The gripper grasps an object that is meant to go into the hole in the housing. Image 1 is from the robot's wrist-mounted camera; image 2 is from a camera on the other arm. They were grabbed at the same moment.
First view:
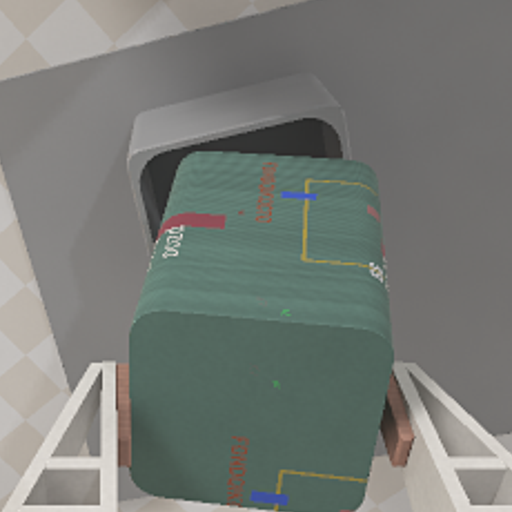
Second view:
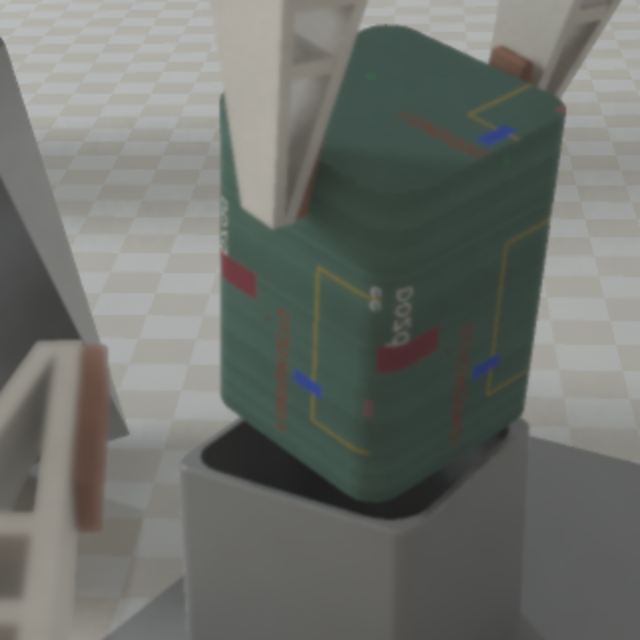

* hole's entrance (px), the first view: (251, 231)
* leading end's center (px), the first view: (269, 244)
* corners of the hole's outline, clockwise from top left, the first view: (132, 159), (336, 110), (363, 300), (176, 338)
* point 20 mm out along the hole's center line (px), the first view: (260, 272)
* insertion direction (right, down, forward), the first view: [0.06, -0.46, 0.89]
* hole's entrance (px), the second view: (356, 441)
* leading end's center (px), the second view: (371, 400)
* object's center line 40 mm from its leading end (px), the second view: (388, 145)
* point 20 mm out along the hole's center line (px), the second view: (356, 307)
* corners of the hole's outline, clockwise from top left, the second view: (184, 461), (315, 369), (523, 421), (405, 528)
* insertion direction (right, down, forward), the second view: [0.04, 0.90, 0.43]
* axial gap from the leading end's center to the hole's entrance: 5.5 mm
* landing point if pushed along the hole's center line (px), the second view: (371, 436)
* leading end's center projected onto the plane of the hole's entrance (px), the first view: (266, 233)

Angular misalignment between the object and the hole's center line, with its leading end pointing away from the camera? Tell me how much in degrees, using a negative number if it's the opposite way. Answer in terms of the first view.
-8.3

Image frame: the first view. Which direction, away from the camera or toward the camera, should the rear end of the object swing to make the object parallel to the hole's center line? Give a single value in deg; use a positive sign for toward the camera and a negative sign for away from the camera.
8.3

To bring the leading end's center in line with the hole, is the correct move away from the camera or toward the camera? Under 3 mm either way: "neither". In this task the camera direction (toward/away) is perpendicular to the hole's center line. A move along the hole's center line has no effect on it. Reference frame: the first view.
neither

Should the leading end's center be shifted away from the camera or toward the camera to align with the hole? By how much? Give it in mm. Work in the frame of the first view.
toward, 1.1 mm

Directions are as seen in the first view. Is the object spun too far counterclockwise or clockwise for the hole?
Clockwise

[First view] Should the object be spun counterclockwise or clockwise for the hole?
Counterclockwise

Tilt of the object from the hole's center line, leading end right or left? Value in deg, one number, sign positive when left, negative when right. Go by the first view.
-9.9

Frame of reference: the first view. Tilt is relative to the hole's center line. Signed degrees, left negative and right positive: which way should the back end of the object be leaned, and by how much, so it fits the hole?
+9.9°

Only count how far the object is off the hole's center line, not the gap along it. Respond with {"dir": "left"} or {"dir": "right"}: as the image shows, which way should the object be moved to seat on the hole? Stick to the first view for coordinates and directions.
{"dir": "left"}

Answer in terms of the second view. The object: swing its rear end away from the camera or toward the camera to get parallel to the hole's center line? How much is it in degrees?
away, 12.6 deg

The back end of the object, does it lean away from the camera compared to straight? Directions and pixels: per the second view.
No
